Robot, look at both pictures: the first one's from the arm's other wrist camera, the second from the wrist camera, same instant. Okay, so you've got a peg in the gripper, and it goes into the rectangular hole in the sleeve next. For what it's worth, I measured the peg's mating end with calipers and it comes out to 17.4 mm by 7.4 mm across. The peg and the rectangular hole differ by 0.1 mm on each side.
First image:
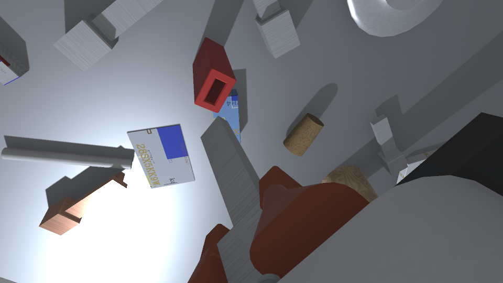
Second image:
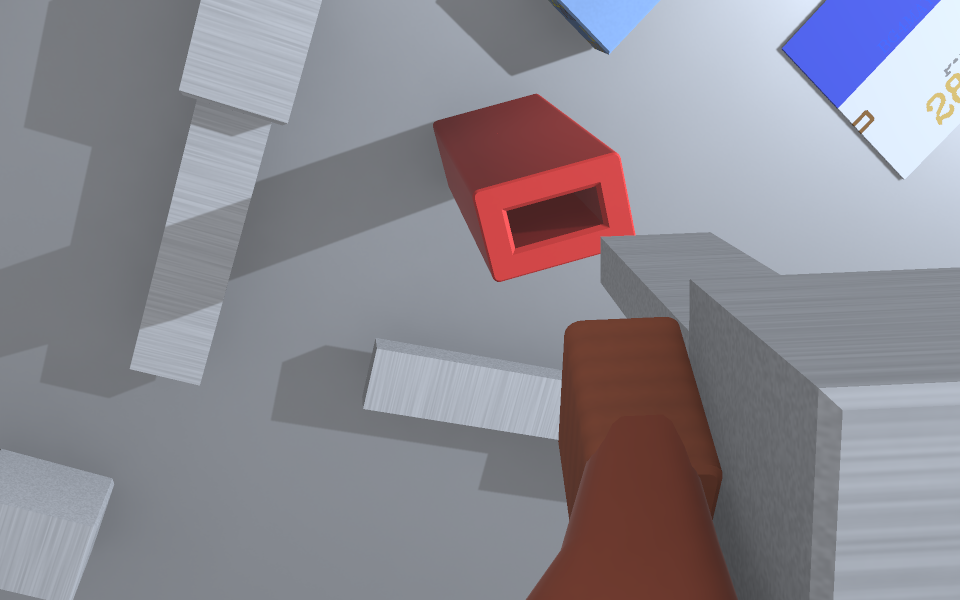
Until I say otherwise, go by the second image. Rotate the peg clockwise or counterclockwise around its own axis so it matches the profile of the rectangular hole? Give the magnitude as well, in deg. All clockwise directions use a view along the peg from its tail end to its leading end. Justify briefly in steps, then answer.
Across its leading end, its midline runs from (655, 280) to (655, 234)
Matched to the rectangular hole, that would run from (660, 279) to (650, 235)
So it's rolled about 12° clockwise
Answer: 12 degrees counterclockwise

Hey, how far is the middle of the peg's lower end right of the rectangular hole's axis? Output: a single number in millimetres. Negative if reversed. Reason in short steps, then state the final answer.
Leading end at (655, 257), rectangular hole at (556, 218)
Gap along the axis ≈ 33.4 mm
Pushed straight in, it lands at (601, 204)
Its miss has a component of 44.5 px right
Scale that way ≈ 5.16 px/mm
Offset = 44.5 / 5.16 = 8.6 mm
Answer: 8.6

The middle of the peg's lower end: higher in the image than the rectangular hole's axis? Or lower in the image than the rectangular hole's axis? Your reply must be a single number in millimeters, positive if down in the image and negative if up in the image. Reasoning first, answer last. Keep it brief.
Leading end at (655, 257), rectangular hole at (556, 218)
Gap along the axis ≈ 33.4 mm
Pushed straight in, it lands at (601, 204)
Its miss has a component of 12.3 px up in the image
Scale that way ≈ 5.12 px/mm
Offset = 12.3 / 5.12 = 2.4 mm
Answer: -2.4

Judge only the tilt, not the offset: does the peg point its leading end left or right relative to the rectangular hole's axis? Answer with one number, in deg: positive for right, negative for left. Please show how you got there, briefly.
Leading end at (655, 257)
50 mm back along its center line: (750, 341)
If it were straight, that would be at (792, 392)
The difference has a component of 46.0 px left
At about 8.63 px/mm, that's 46.0 / 8.63 = 5.3 mm
Its tail end leans asin(5.3 / 50) = 6° that way, so its leading end points right
Answer: 6

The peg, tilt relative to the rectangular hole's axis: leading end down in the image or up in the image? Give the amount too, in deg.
7 degrees down
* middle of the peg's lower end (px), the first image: (213, 129)
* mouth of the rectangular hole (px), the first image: (215, 92)
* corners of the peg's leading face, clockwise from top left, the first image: (218, 115), (227, 121), (209, 142), (200, 137)
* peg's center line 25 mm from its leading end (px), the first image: (225, 154)
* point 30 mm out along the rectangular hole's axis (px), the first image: (219, 114)
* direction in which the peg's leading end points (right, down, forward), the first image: [-0.35, -0.58, 0.73]
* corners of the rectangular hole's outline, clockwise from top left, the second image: (506, 212), (596, 187), (604, 224), (516, 249)
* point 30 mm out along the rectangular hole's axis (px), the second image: (596, 267)
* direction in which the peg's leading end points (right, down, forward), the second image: [-0.04, -0.23, 0.97]
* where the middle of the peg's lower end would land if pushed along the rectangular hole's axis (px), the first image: (209, 102)
